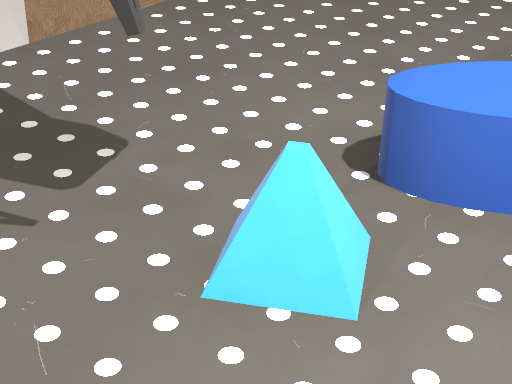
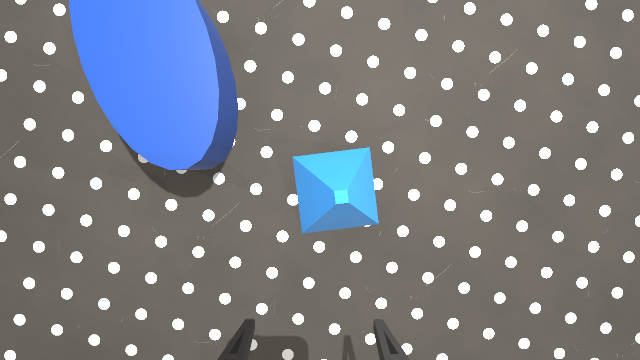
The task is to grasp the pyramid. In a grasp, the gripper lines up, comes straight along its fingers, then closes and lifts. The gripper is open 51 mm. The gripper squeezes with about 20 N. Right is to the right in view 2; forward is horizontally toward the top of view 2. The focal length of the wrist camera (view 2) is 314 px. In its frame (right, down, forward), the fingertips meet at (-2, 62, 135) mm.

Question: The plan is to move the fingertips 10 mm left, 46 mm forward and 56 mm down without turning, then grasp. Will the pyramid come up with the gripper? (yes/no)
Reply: no
